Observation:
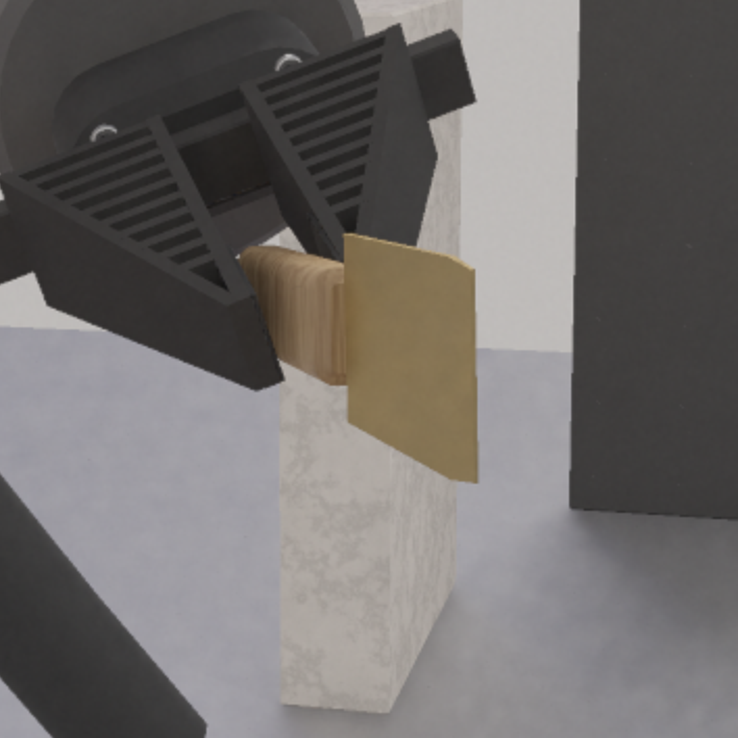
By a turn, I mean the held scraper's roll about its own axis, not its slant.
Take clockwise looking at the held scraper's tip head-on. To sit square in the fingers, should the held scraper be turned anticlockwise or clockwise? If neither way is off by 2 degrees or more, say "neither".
Anticlockwise

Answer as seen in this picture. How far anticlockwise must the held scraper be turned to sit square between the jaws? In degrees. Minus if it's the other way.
+19.3

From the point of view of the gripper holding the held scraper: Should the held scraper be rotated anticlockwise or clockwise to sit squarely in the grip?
Clockwise
